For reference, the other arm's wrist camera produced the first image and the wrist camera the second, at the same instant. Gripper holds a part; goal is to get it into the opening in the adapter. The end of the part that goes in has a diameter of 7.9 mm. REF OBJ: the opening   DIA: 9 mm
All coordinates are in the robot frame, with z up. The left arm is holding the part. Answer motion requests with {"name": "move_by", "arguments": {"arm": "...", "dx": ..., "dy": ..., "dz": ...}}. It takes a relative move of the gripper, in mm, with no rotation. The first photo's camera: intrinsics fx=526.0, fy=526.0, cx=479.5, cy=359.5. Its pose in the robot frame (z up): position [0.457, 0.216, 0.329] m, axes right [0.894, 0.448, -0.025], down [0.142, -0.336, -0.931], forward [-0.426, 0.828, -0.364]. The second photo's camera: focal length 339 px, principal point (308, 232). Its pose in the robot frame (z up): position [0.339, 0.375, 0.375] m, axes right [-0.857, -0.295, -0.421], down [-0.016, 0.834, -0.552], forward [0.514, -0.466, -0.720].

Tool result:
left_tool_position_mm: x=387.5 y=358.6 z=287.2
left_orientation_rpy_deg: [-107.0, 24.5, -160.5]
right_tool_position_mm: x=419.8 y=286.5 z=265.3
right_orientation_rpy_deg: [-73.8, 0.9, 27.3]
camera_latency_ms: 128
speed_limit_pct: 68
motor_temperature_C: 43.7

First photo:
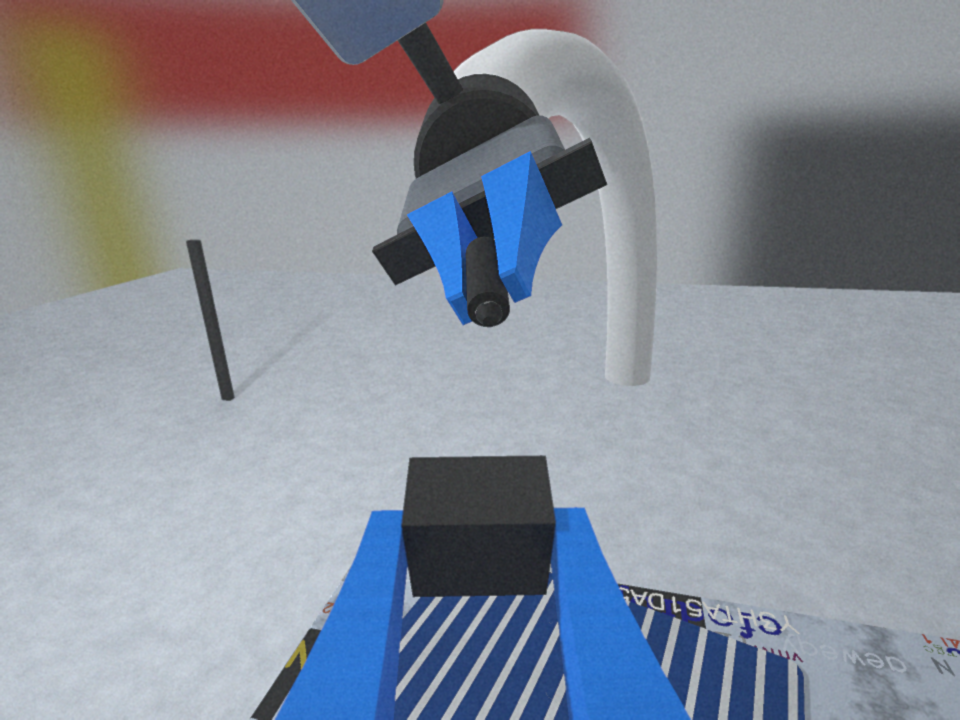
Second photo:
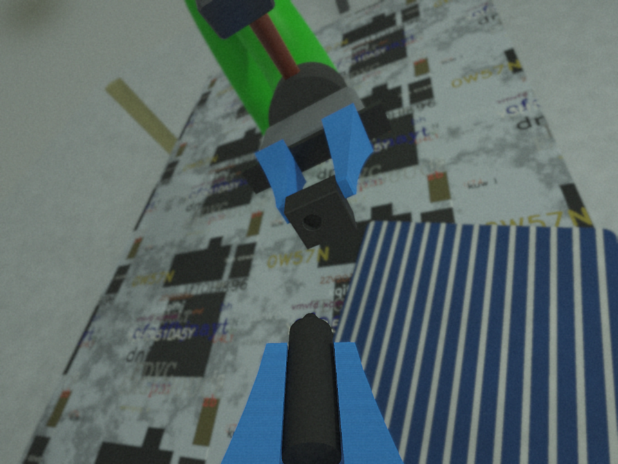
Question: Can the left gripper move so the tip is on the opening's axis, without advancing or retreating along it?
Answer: {"name": "move_by", "arguments": {"arm": "left", "dx": -0.6, "dy": 0.4, "dz": -2.2}}
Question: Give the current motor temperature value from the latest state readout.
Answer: 43.7 C
